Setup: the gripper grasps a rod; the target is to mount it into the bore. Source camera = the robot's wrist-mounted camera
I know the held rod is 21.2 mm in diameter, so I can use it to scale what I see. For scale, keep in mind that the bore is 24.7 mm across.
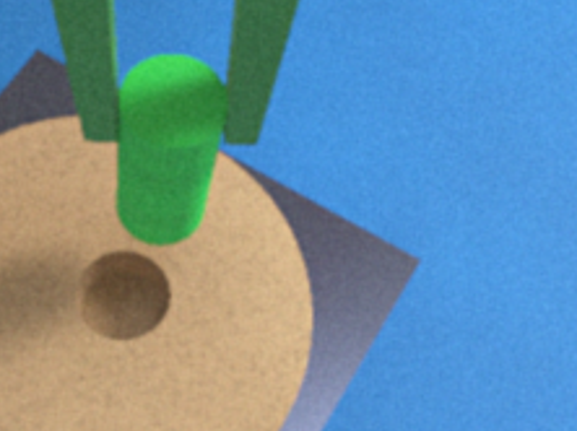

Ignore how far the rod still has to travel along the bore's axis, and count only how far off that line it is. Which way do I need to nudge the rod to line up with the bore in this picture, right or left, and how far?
Left, 10 mm
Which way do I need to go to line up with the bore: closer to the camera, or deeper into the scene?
Closer to the camera.
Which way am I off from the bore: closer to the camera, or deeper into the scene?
Deeper into the scene.
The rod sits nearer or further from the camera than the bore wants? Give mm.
Further, 13 mm.
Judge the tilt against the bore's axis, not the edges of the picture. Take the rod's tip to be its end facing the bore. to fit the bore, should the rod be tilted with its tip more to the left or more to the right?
right
